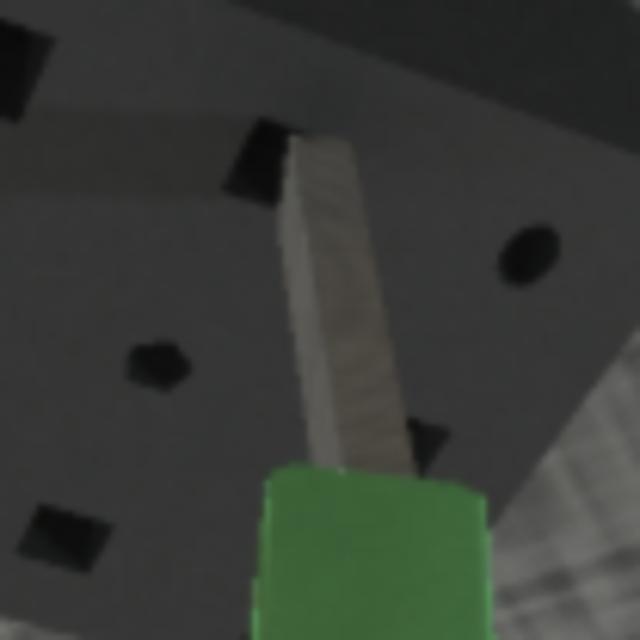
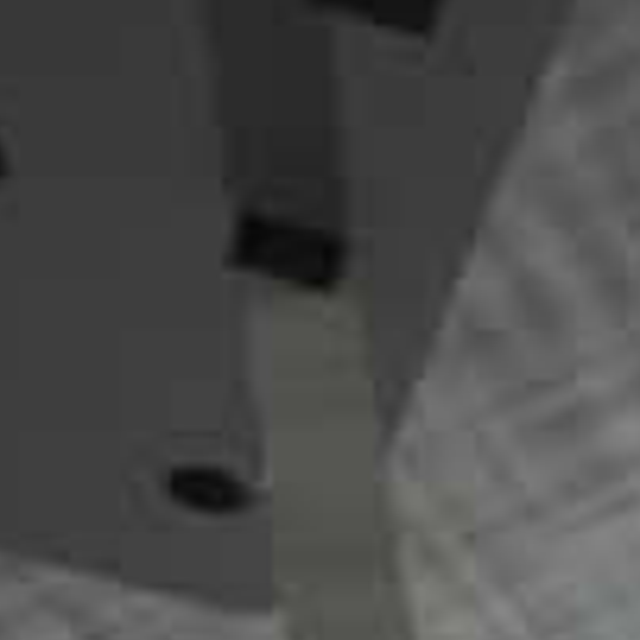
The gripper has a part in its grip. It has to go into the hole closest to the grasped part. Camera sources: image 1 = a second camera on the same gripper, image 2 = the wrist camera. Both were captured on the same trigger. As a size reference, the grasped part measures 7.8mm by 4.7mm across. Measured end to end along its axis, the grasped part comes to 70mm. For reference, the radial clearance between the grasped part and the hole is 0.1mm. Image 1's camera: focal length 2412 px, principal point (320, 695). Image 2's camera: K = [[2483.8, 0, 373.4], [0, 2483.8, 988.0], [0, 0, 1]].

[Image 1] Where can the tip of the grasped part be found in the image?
(314, 183)
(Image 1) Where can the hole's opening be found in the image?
(267, 163)
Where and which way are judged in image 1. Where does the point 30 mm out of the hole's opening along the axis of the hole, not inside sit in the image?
(269, 425)
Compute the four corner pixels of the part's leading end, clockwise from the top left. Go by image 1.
(290, 136), (350, 140), (336, 229), (278, 225)
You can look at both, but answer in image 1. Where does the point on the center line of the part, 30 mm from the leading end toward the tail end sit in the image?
(350, 397)
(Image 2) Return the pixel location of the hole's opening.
(287, 253)
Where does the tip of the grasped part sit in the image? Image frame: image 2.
(302, 325)
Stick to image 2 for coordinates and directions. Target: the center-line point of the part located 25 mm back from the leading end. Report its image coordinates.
(339, 571)
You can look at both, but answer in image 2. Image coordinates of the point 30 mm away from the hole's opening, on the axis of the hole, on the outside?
(252, 532)
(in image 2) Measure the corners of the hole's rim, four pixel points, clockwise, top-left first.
(242, 209), (350, 241), (330, 295), (225, 264)
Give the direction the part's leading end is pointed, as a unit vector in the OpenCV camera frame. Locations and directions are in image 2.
[-0.11, -0.81, 0.57]
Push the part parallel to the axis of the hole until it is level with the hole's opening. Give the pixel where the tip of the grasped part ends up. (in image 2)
(306, 294)
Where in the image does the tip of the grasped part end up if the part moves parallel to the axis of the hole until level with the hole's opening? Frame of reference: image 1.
(313, 154)
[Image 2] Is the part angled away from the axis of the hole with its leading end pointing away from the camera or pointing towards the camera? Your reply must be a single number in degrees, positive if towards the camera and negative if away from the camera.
1
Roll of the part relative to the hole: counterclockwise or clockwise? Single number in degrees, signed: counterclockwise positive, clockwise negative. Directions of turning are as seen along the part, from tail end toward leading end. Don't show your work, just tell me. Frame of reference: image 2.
17
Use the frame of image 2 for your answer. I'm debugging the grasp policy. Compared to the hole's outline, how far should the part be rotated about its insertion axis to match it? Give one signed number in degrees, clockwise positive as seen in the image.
17°
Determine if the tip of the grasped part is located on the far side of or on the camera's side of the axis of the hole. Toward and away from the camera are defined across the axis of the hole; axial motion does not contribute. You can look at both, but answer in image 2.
Far side
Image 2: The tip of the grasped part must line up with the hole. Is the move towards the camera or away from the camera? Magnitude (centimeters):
Towards, 0.34 cm
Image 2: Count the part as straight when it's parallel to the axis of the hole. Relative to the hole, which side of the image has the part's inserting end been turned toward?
Left
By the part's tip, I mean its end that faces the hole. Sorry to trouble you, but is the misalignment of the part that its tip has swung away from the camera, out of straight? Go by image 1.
Yes
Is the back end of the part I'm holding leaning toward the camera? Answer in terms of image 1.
Yes.
